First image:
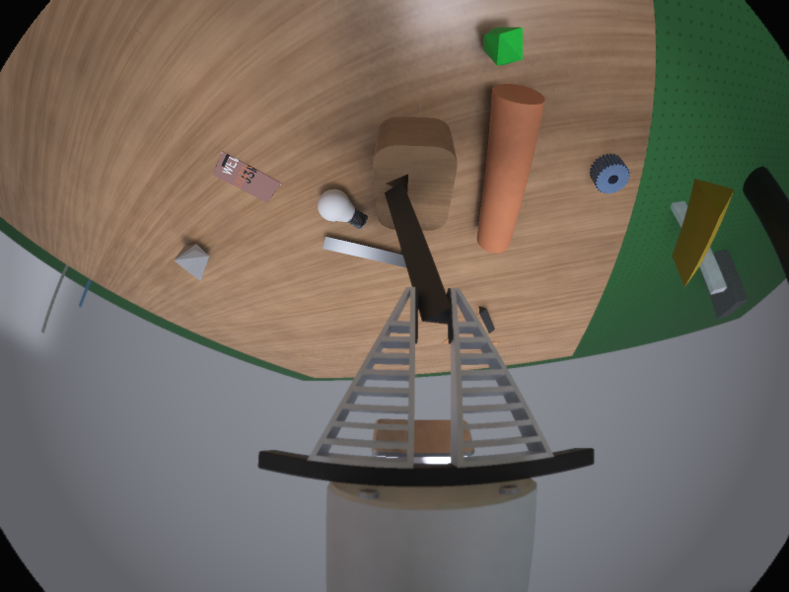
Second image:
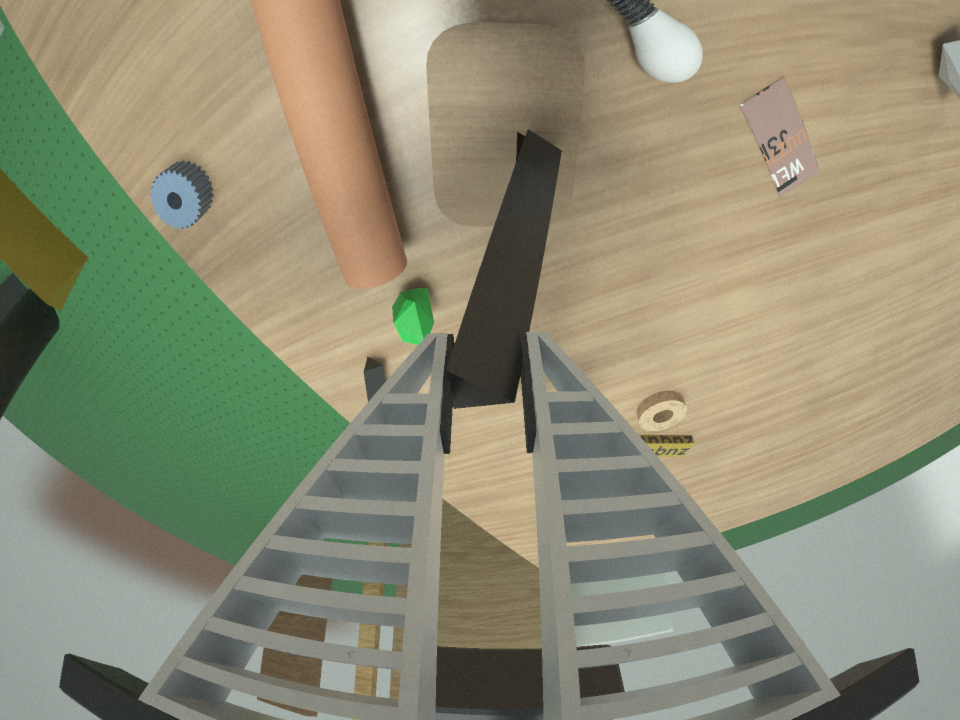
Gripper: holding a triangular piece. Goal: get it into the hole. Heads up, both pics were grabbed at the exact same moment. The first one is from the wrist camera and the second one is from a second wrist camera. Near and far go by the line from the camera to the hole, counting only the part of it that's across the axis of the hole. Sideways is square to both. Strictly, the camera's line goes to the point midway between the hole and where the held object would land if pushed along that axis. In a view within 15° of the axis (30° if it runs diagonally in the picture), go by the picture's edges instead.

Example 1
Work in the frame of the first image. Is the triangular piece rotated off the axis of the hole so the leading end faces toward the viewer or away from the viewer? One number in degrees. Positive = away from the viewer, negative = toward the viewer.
10

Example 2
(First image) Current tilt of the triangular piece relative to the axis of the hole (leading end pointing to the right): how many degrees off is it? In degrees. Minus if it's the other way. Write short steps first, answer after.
Leading end at (396, 191)
50 mm back along its center line: (419, 256)
If it were straight, that would be at (392, 270)
The difference has a component of 26.2 px to the right
At about 2.41 px/mm, that's 26.2 / 2.41 = 10.9 mm
Its rear end leans asin(10.9 / 50) = 13° that way, so its leading end points to the left
Answer: -13

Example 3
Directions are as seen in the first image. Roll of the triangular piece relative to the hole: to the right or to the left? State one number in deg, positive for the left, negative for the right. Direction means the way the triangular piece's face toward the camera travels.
1

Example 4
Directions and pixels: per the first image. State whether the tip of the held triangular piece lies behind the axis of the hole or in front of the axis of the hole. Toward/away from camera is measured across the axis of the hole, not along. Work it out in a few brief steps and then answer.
The first image: leading end at (396, 191), hole at (400, 183)
The second image: leading end at (538, 147), hole at (530, 154)
Let g be the gap along the axis, d the offset away from the first image's camera, and s the offset to the right in the first image
s ≈ -1.9 mm
In the first image it looks 4.1 mm out along the axis: 0.65 g + 0.76 d + 0.01 s = 4.1
In the second image it looks -1.0 mm out along the axis: 0.32 g - 0.87 d - 0.38 s = -1.0
Solving: g = 2.8 mm, d = 3.0 mm
Answer: behind

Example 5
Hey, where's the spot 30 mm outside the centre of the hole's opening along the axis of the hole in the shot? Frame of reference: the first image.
(398, 225)

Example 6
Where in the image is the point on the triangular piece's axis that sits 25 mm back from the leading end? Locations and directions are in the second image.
(526, 192)

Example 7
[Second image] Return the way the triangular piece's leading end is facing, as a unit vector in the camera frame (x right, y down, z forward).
[0.22, -0.81, 0.54]

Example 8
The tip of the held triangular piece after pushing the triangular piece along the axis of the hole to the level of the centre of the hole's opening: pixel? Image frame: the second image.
(537, 145)

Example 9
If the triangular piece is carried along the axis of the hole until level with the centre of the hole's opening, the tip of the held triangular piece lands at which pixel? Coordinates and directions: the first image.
(396, 187)
